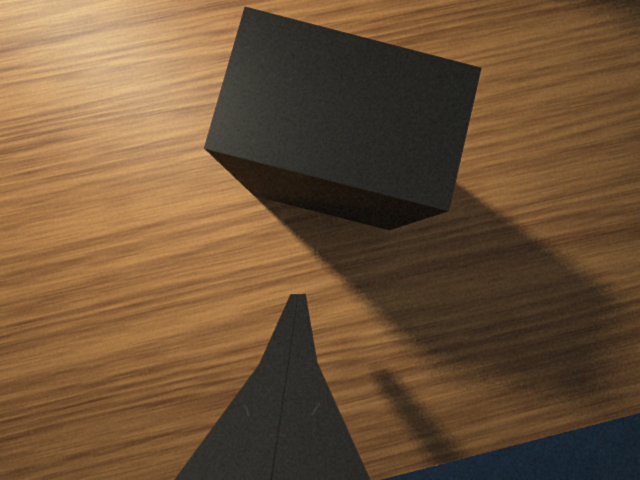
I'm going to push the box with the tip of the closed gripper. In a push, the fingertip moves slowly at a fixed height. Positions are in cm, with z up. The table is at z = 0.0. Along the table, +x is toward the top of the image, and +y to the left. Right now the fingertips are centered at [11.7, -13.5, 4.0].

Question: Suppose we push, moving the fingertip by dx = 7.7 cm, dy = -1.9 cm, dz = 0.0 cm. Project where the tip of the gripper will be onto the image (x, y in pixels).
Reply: [331, 168]

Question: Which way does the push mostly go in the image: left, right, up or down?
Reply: up

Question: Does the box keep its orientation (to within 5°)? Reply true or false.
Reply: true

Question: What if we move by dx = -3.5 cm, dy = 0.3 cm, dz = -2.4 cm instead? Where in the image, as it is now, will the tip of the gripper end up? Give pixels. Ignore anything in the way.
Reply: [296, 346]

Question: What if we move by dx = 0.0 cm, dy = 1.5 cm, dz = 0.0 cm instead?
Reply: [273, 300]

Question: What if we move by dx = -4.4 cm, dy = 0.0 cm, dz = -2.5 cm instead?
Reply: [300, 359]

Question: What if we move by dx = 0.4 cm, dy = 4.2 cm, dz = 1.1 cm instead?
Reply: [216, 295]
